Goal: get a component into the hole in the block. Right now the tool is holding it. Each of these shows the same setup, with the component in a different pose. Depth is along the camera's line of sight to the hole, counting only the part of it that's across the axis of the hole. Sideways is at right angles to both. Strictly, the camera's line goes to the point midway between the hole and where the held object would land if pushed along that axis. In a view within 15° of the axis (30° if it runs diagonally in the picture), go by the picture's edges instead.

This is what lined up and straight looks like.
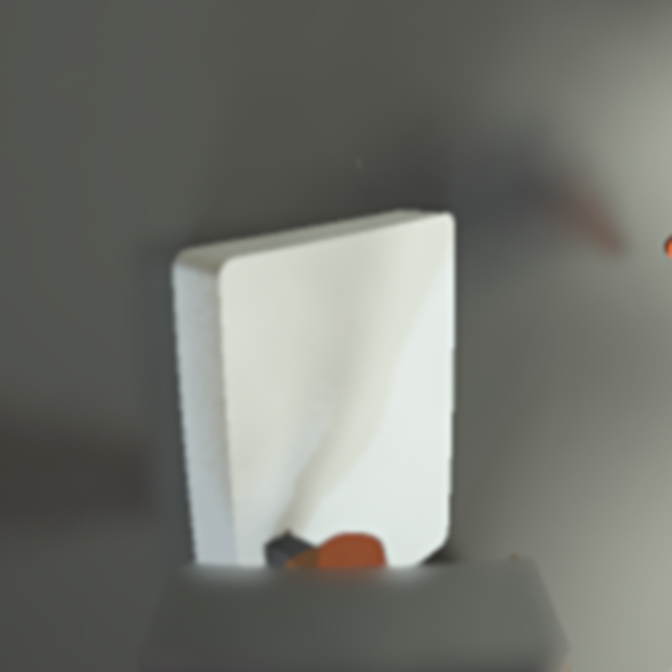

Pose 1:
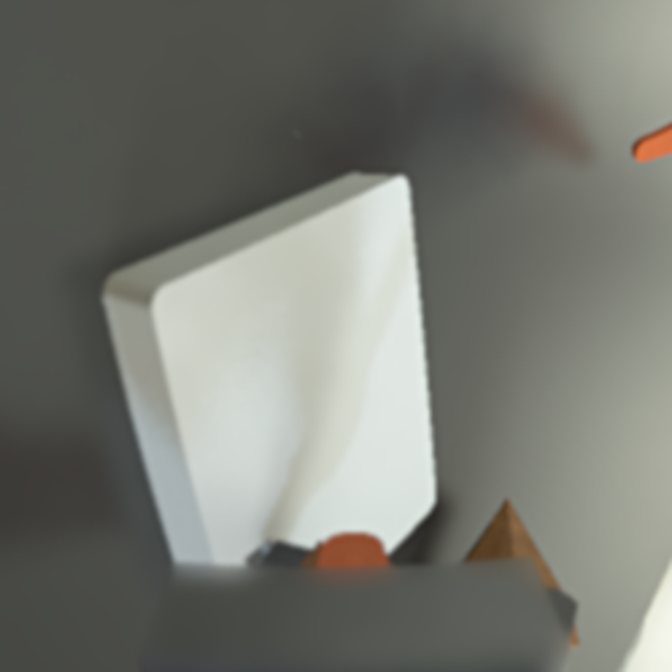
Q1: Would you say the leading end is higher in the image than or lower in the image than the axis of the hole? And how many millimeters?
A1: 1.0 mm higher

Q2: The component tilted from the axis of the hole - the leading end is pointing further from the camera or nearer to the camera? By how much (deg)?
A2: 13° nearer

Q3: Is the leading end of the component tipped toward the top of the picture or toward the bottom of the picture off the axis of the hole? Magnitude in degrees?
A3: 9° down

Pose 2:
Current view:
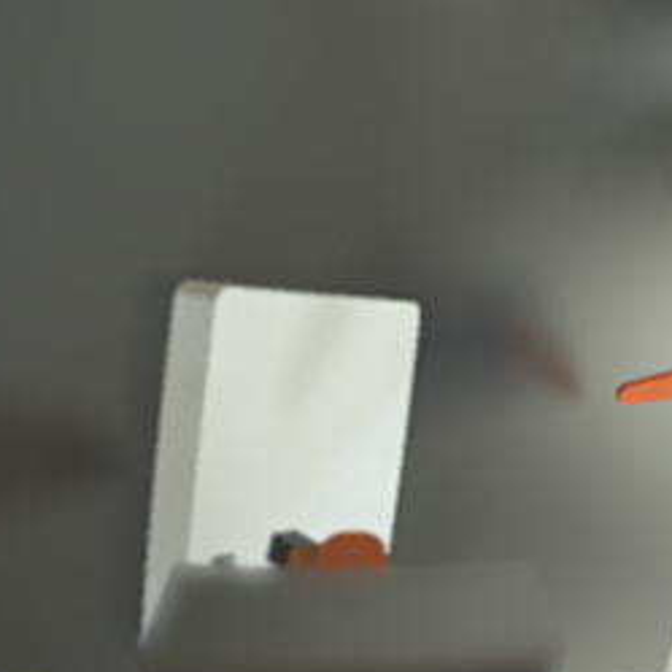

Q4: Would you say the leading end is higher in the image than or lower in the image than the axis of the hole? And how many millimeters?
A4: 9.2 mm higher

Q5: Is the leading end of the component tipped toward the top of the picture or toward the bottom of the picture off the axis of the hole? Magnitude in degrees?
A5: 6° up

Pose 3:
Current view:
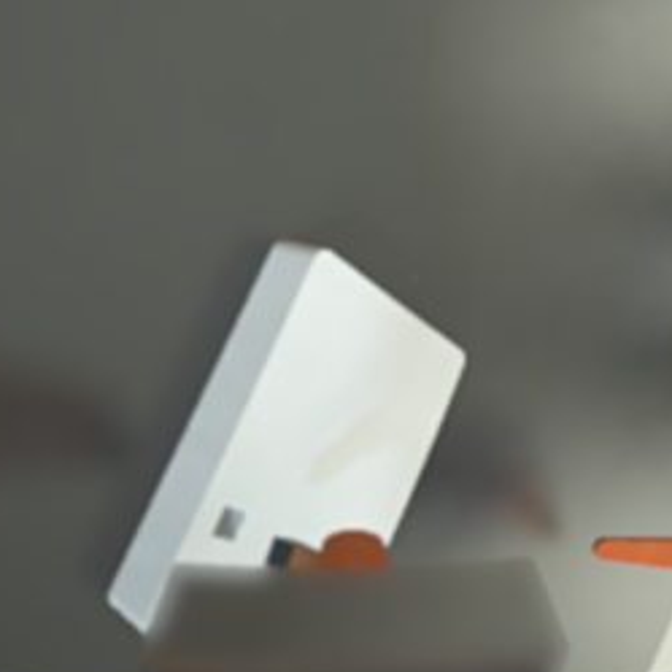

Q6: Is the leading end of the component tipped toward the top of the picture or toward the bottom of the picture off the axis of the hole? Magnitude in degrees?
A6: 3° down

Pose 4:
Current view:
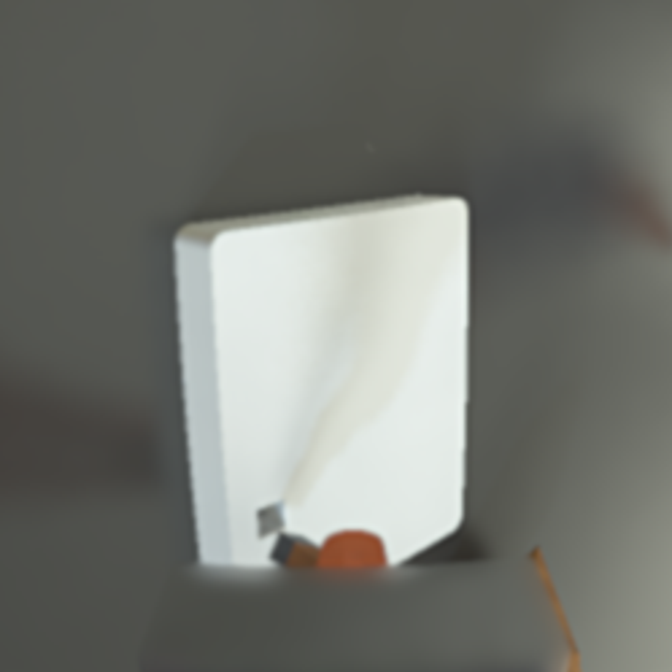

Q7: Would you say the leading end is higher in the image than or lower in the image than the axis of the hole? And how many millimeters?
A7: 3.3 mm lower

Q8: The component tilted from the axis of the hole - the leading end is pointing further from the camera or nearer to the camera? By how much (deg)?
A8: 1° further

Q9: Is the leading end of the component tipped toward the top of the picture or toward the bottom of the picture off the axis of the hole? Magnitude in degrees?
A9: 1° up

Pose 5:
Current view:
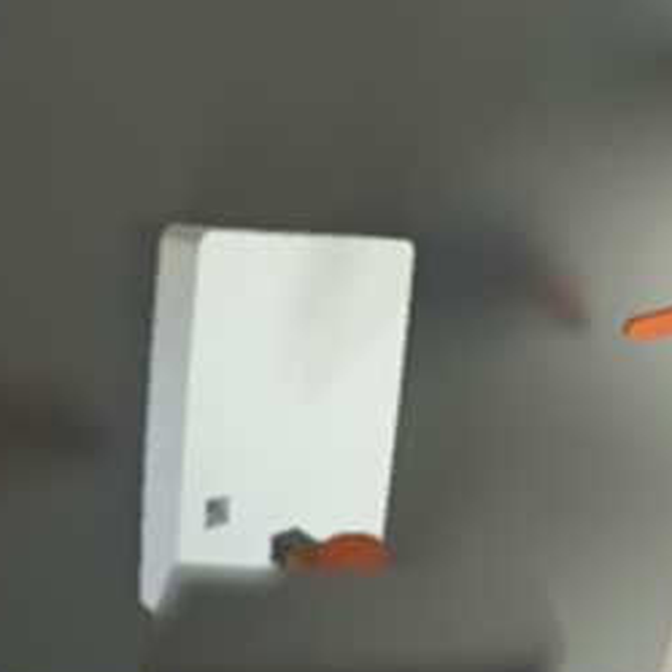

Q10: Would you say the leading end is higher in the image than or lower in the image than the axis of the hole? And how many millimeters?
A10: 0.1 mm higher

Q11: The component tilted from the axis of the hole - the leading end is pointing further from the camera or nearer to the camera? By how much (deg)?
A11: 2° further

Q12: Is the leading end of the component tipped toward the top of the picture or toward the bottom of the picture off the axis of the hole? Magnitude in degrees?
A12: 5° up

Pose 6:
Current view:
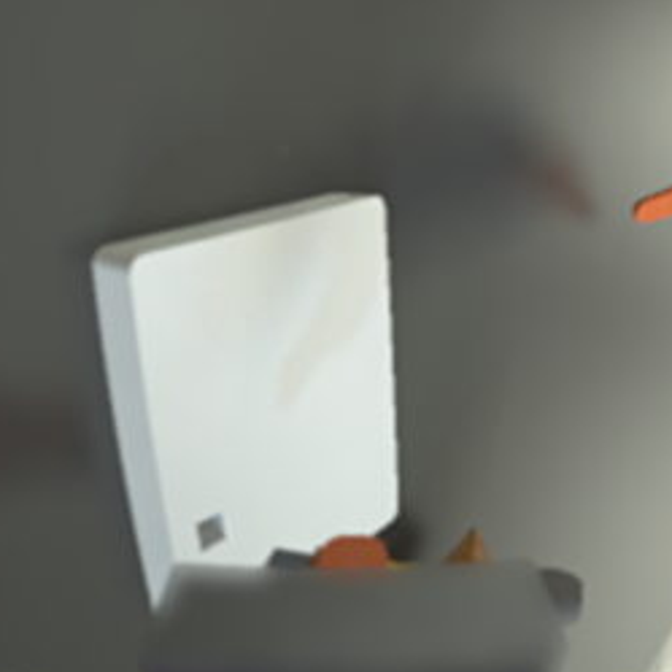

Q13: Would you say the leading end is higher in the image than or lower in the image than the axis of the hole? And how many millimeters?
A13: 1.1 mm lower

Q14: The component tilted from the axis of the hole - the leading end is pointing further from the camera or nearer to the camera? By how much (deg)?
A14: 20° nearer

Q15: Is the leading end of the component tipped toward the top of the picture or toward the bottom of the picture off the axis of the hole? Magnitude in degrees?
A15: 18° down

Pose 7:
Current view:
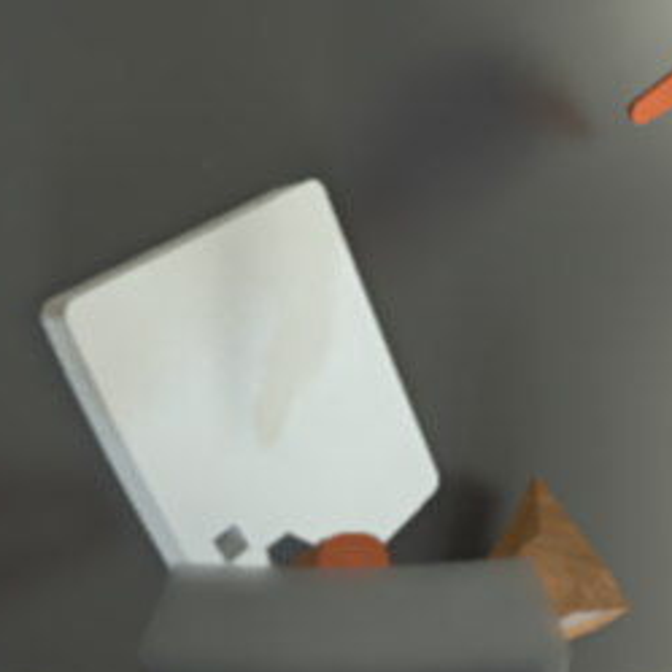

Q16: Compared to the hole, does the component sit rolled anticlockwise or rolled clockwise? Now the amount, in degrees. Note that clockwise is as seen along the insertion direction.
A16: 6° clockwise

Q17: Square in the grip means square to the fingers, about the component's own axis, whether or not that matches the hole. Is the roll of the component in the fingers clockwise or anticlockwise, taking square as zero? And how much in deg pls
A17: 10° anticlockwise

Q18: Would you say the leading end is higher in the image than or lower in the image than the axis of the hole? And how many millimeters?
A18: 1.5 mm higher

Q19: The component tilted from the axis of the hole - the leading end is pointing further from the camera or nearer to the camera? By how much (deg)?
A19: 11° nearer

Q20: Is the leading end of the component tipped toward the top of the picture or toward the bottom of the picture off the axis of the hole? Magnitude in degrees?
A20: 7° up
